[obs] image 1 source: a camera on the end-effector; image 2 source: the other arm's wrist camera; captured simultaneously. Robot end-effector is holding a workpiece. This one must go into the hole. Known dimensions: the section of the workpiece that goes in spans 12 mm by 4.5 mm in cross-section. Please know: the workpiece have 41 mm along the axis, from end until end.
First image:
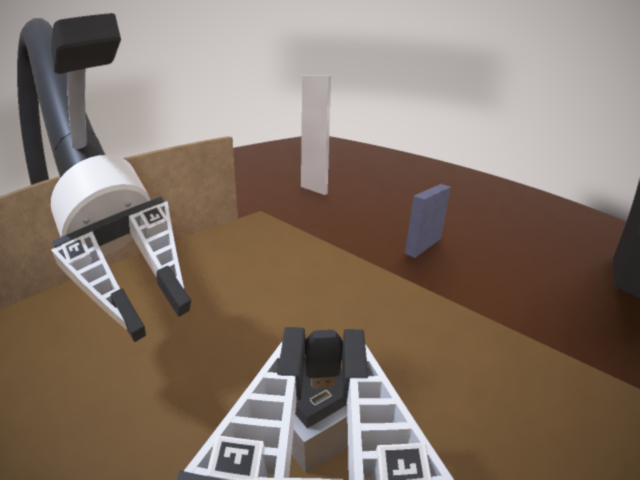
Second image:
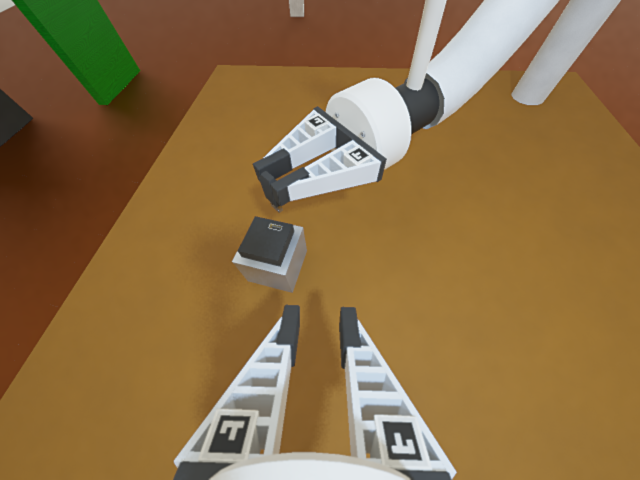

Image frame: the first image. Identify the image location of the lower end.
(322, 385)
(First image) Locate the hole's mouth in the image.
(320, 397)
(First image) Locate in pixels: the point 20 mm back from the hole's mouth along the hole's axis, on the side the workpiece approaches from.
(321, 378)
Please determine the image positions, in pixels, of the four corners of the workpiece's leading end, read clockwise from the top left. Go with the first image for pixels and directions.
(311, 382), (332, 381), (333, 387), (312, 388)
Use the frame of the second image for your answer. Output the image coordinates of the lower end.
(277, 208)
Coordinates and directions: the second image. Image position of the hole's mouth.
(275, 227)
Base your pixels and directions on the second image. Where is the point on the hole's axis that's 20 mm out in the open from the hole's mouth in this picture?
(271, 215)
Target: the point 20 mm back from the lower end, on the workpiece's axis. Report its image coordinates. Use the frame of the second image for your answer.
(272, 193)
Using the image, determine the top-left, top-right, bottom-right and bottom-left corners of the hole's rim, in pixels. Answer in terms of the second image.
(270, 223), (282, 226), (280, 230), (268, 227)
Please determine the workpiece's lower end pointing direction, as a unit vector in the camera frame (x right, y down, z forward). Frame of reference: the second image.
[0.03, 0.51, 0.86]
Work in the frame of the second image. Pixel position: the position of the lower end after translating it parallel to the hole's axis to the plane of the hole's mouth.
(281, 222)
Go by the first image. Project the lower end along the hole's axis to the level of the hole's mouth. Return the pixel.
(321, 407)
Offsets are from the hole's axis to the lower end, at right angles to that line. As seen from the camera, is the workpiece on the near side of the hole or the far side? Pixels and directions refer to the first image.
near
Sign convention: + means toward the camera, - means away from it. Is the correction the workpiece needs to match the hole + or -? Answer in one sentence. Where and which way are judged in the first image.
The correction is -.
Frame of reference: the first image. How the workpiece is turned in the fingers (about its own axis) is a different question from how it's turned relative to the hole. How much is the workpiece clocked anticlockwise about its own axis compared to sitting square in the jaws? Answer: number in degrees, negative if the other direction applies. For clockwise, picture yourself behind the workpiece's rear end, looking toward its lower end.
8
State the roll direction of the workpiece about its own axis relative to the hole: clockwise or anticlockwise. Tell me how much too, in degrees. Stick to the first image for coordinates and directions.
30 degrees clockwise
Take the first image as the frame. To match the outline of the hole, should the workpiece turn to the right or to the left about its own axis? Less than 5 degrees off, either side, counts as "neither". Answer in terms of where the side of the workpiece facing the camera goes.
right
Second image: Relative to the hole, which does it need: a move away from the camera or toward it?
toward
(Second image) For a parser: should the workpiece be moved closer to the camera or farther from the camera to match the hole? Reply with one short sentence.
It should be moved closer to the camera.
